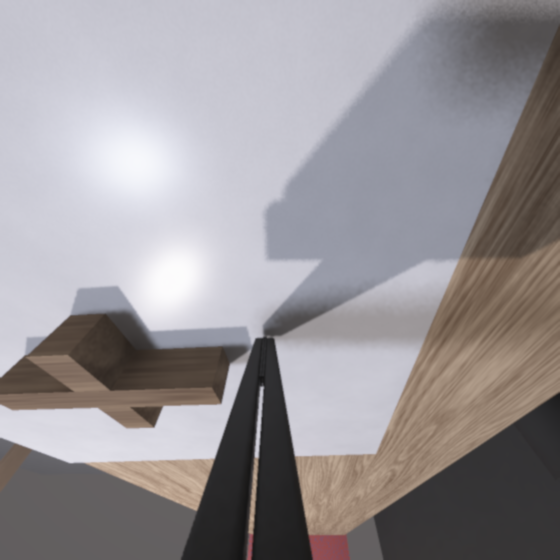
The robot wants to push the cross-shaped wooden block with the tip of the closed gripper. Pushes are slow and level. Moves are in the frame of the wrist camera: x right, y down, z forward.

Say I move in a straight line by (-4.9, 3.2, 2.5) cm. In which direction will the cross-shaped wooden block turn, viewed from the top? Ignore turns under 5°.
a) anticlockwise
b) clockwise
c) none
b

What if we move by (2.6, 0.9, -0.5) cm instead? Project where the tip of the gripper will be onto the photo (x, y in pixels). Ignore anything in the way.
(310, 359)

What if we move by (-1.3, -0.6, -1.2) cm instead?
(239, 336)

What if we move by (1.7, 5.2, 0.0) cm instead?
(294, 430)

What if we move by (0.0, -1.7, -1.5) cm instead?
(263, 317)
